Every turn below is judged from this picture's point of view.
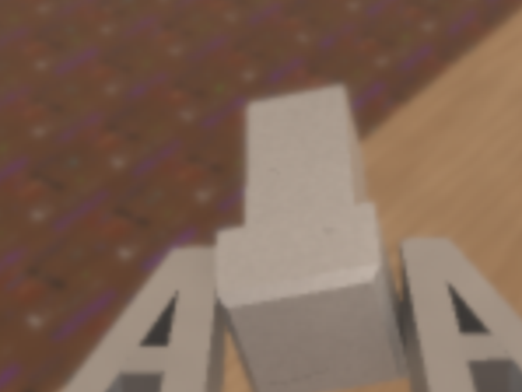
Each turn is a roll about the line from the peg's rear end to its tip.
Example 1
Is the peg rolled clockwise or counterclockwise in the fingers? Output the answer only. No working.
Counterclockwise
